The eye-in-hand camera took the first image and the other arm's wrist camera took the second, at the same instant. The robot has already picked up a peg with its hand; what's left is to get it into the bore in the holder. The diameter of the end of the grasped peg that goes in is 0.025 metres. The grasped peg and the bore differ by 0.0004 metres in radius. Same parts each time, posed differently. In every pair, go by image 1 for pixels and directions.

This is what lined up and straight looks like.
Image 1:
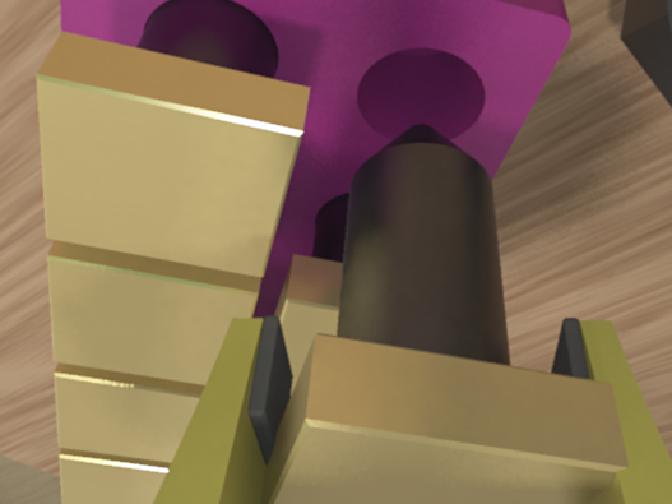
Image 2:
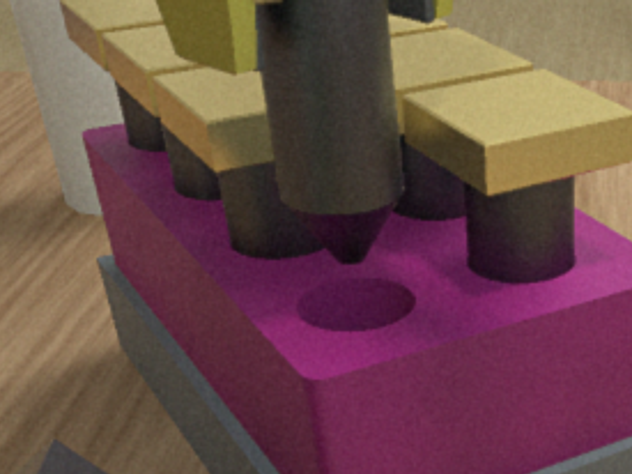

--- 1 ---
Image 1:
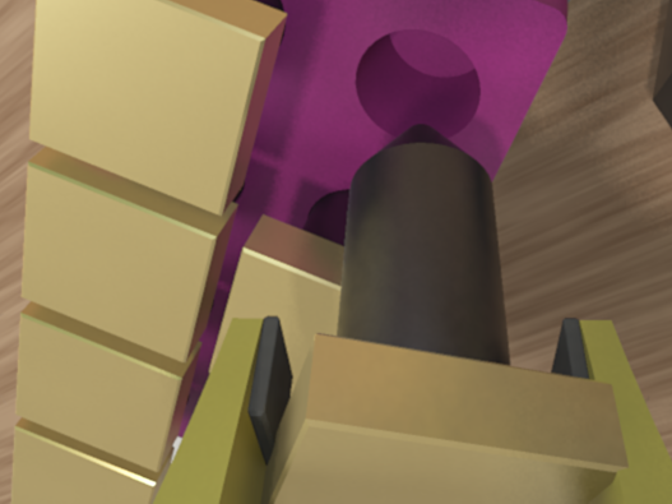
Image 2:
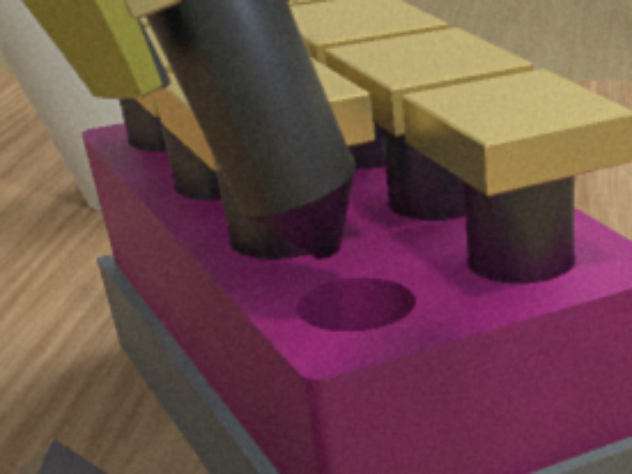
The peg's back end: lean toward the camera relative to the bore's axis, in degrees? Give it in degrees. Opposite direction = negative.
-9
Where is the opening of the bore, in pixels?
(416, 88)
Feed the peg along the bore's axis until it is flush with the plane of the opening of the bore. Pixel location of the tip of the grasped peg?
(431, 105)
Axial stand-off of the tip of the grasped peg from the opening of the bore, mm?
11.8 mm

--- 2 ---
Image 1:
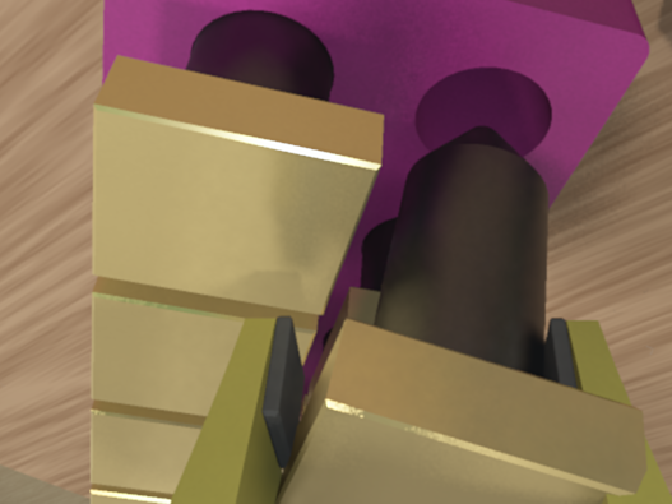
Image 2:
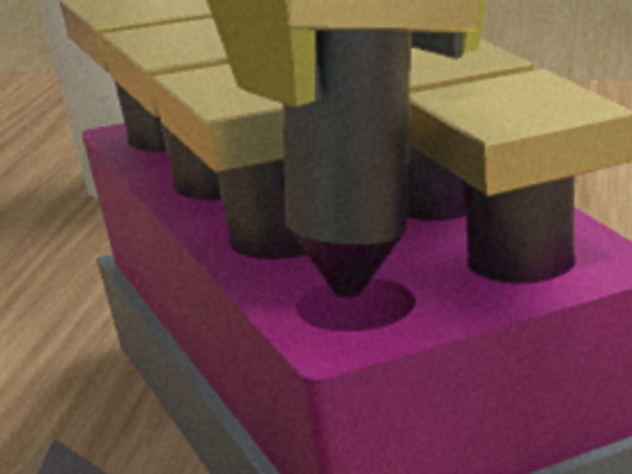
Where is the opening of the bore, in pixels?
(483, 120)
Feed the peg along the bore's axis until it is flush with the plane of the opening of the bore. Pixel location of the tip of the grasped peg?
(482, 131)
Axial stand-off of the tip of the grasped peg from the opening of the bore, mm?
1.6 mm
